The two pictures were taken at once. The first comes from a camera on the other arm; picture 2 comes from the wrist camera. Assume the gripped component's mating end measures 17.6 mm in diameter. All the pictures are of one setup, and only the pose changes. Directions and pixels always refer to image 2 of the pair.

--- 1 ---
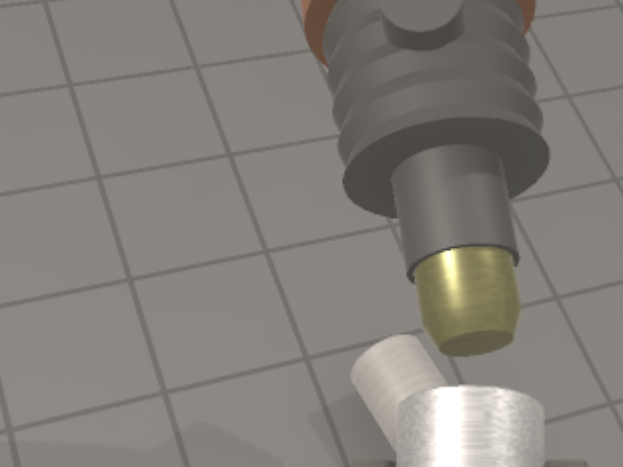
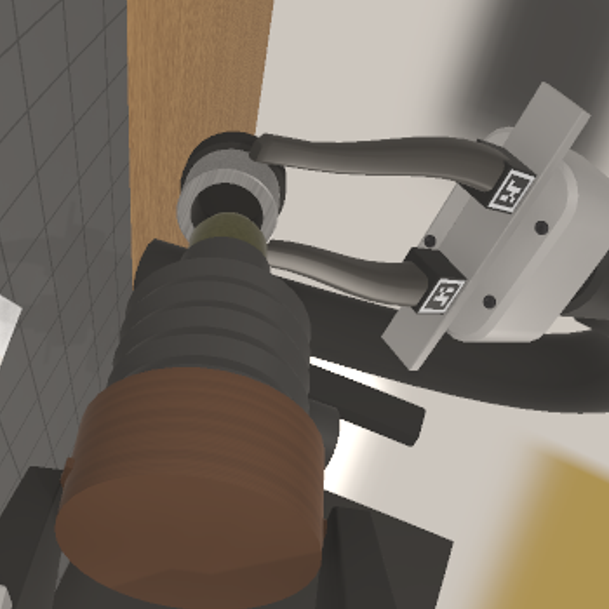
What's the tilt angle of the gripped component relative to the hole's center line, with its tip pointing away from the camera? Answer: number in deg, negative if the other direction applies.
-10

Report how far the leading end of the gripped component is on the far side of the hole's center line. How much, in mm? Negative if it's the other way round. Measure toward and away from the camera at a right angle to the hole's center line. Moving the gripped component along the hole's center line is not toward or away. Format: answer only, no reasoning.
-0.6
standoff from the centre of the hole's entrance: 11.4 mm

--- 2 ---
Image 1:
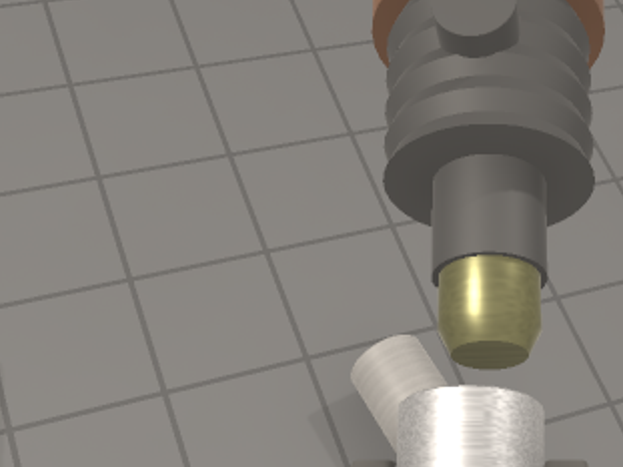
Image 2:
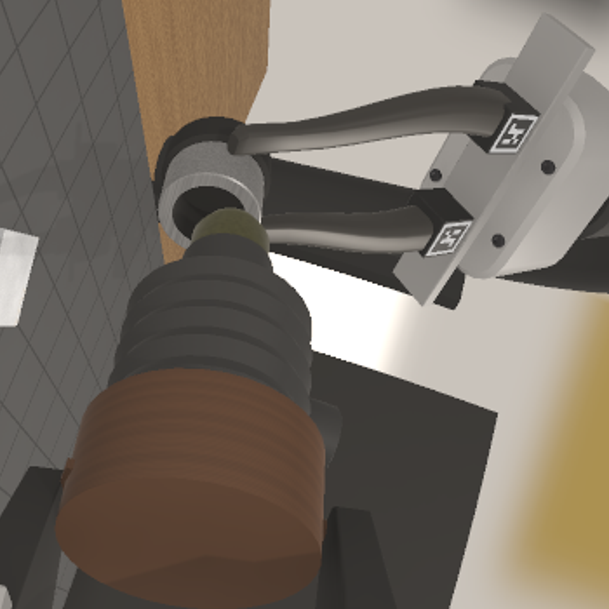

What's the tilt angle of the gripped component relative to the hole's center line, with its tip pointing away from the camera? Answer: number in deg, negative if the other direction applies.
-1

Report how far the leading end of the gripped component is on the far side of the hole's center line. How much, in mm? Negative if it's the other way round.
-2.4
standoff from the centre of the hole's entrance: 7.6 mm
